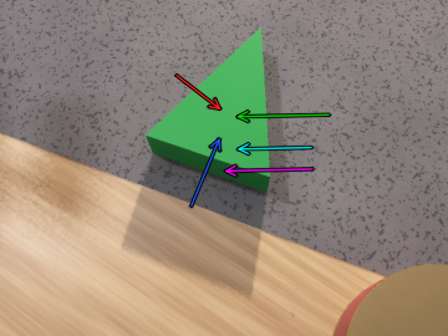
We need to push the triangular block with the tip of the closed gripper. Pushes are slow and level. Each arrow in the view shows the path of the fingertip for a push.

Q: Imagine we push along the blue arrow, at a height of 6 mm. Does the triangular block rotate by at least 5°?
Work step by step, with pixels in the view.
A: The push goes from (191, 206) to (219, 139).
In the view, it goes mostly up.
The center of mass is at (227, 118). Projected to the push's height, it's at (227, 123).
The push's line passes through the center of mass.
Pushing up, through the center of mass, slides it with almost no turn.
Answer: No
